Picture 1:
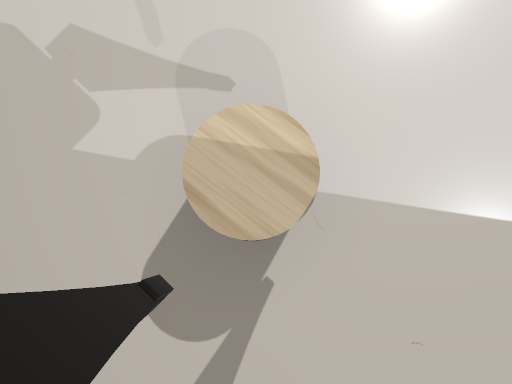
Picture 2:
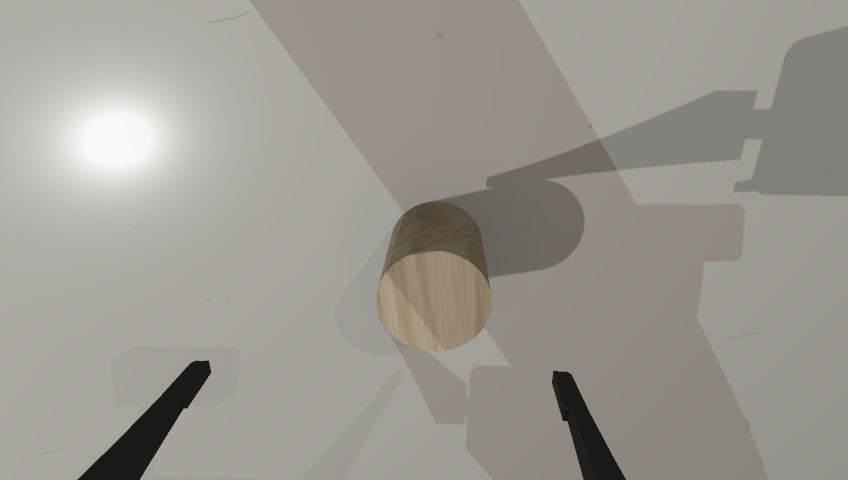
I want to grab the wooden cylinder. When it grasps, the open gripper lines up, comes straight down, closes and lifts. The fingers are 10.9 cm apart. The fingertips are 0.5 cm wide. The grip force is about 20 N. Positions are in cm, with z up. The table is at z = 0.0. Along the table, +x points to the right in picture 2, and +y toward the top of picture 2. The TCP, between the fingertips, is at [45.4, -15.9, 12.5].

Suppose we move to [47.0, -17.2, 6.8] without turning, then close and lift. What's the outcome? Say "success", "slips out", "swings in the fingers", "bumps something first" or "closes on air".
closes on air

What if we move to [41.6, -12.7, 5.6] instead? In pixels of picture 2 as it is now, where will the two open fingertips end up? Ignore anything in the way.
[177, 201] and [434, 205]

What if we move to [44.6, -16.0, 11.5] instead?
[199, 351] and [521, 360]

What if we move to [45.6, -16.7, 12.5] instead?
[220, 386] and [555, 396]

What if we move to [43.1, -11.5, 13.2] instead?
[89, 251] and [485, 260]

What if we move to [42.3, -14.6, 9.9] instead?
[147, 290] and [451, 298]

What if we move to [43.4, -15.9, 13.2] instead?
[136, 378] and [489, 389]

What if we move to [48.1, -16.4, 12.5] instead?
[295, 381] and [637, 391]

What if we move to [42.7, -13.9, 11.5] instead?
[131, 295] and [467, 303]
